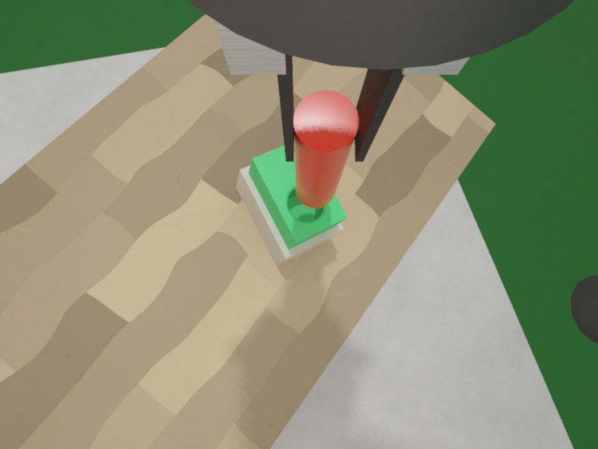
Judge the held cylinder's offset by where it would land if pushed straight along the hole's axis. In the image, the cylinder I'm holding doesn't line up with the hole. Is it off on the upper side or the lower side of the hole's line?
upper
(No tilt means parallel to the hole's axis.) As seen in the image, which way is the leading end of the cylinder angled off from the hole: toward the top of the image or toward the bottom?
top
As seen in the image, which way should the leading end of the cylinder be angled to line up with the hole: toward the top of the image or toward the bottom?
bottom
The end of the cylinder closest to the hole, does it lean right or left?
It leans right.
